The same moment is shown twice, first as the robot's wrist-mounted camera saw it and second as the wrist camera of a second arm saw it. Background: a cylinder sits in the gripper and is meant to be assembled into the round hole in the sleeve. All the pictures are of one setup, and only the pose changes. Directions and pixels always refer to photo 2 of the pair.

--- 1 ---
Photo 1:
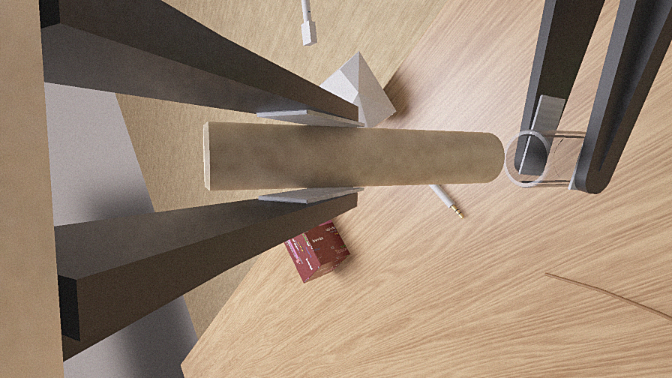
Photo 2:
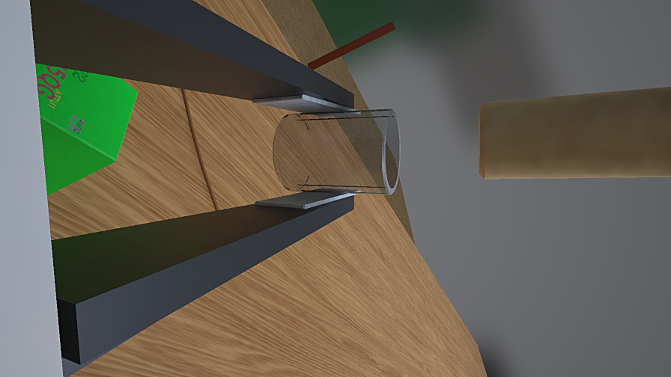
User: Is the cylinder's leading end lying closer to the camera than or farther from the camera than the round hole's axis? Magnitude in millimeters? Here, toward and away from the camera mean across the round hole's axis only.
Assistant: 1 mm closer
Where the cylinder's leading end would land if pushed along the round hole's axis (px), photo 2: x=392, y=142
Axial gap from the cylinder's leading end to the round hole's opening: 20 mm

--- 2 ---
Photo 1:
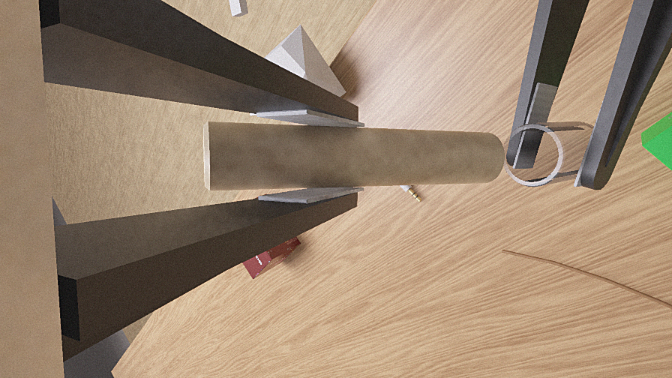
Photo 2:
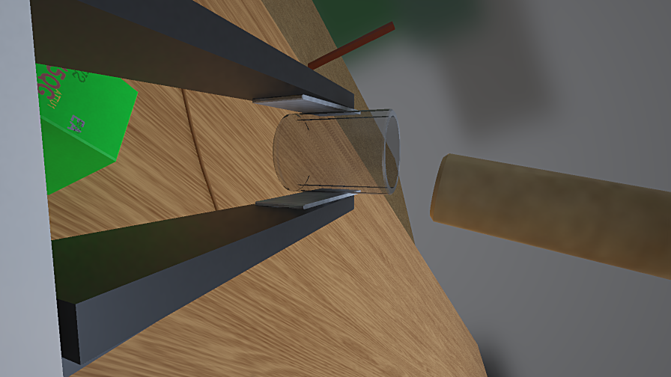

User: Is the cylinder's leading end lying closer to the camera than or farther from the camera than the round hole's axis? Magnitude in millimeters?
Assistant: 3 mm farther
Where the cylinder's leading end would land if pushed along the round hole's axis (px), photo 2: x=394, y=185
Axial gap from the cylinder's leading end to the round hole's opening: 11 mm

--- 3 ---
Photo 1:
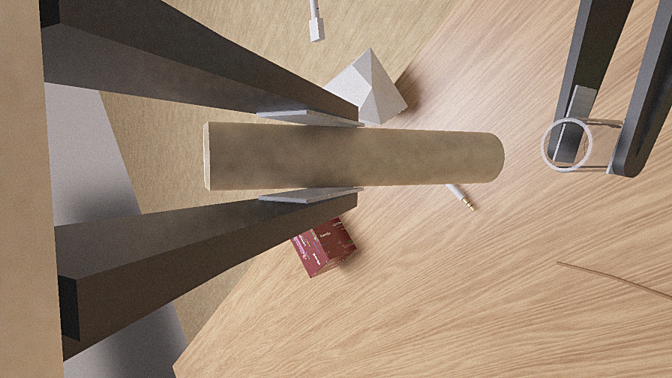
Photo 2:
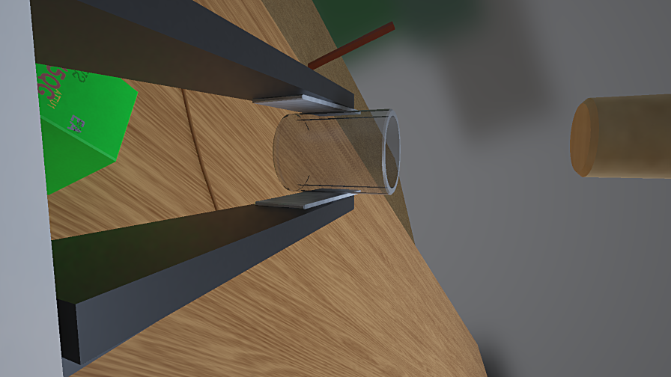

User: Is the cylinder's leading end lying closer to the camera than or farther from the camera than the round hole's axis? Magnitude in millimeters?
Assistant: 5 mm farther
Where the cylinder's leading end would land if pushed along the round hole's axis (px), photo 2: x=396, y=141
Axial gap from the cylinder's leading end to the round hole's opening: 40 mm
